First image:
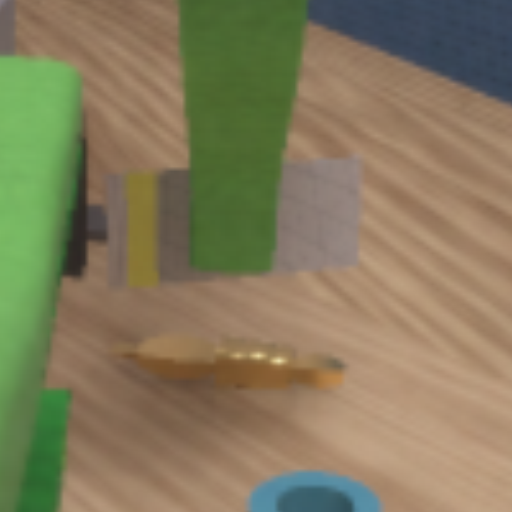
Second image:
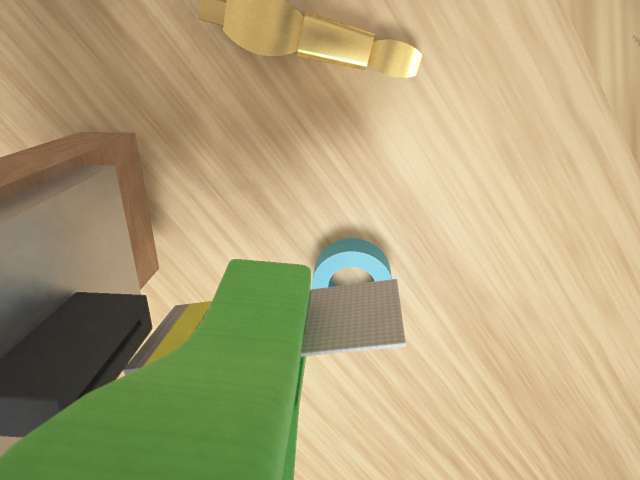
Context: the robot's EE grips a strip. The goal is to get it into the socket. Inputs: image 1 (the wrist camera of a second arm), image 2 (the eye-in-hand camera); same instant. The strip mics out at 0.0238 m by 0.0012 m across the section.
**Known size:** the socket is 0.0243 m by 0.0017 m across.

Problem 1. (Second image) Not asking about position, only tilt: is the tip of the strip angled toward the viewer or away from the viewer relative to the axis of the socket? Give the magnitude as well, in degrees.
Away, 8°
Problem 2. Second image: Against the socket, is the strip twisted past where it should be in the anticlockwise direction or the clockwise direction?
clockwise
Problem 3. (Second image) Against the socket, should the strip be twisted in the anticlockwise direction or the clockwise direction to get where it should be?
anticlockwise
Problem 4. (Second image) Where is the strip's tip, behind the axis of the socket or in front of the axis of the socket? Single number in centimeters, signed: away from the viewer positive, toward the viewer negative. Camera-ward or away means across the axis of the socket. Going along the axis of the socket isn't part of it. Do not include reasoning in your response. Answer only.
0.6
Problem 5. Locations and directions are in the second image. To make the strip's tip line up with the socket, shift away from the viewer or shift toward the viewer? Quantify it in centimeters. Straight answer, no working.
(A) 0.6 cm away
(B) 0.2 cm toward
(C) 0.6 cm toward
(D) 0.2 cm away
C
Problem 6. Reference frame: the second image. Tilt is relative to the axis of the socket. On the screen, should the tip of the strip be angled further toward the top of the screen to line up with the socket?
Yes
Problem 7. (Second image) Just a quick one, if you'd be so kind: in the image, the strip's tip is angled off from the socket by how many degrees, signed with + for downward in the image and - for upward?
+8°
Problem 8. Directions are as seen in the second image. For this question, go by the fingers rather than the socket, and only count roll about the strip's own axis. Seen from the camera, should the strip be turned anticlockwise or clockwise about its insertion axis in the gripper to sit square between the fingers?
Anticlockwise
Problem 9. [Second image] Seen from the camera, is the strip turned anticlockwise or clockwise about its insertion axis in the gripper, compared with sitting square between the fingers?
Clockwise
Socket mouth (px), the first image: (84, 194)
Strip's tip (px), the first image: (107, 232)
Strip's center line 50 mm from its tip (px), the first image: (344, 213)
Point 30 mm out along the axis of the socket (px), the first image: (236, 195)
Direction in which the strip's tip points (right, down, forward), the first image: [-0.99, 0.05, -0.14]
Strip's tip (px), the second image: (152, 336)
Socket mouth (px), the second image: (114, 357)
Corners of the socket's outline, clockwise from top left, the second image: (141, 318), (142, 324), (79, 407), (77, 399)
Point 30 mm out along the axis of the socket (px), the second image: (261, 365)
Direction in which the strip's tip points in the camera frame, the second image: [-0.98, 0.14, 0.17]
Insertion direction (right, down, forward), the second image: [-1.00, -0.03, 0.07]
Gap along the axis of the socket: 0.4 cm
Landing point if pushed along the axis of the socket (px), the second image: (133, 335)
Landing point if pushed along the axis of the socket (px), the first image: (84, 231)
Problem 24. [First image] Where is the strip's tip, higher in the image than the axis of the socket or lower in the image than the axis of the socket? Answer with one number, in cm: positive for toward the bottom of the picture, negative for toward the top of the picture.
0.8
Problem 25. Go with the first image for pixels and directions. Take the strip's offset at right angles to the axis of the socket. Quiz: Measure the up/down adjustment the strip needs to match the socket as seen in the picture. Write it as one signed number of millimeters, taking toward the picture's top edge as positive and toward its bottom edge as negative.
+8 mm
